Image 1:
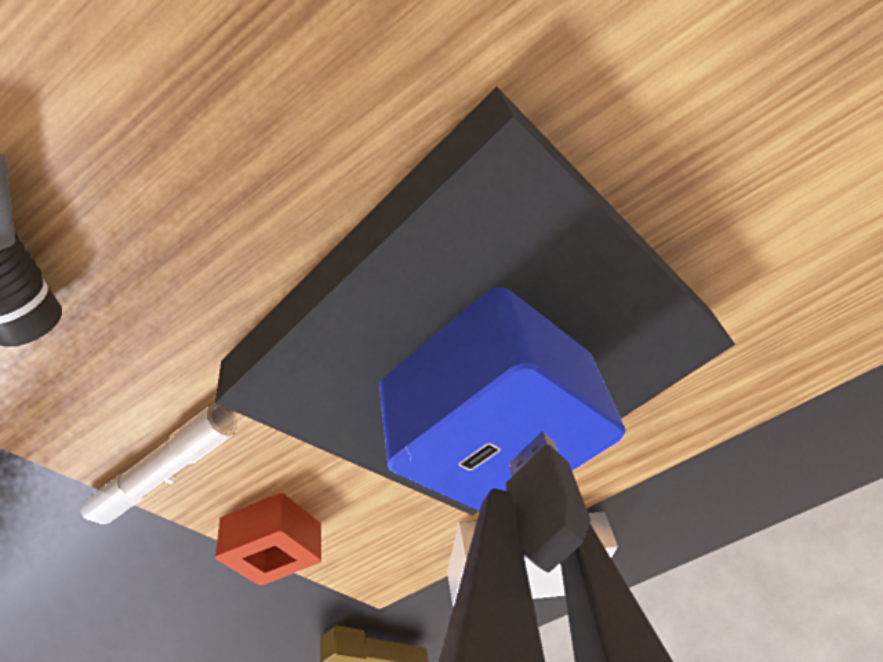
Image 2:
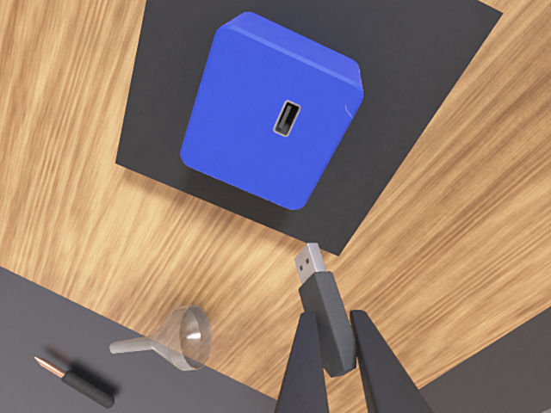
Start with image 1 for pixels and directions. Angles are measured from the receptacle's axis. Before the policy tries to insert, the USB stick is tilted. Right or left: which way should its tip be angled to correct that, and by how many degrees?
Left, 3 degrees
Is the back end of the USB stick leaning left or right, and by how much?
Left, 3°
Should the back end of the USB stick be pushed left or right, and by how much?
Right, 3°
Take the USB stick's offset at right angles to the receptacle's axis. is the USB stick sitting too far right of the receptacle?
yes
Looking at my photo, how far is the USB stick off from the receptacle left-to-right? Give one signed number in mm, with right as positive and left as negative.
+14.6 mm
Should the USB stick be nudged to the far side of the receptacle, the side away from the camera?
Yes
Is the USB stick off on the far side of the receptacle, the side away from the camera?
No
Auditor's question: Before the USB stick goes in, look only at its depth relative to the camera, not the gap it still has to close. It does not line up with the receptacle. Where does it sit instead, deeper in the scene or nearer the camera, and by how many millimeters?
Nearer the camera, 38.7 mm
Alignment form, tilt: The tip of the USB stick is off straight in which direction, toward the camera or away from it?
The tip is off straight by 32° away from the camera.
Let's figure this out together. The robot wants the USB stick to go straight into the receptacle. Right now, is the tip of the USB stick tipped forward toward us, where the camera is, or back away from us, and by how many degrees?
Back away from us, 32 degrees.
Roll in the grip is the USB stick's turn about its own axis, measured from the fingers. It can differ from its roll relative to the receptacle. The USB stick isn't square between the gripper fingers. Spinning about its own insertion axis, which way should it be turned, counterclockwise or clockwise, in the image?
counterclockwise
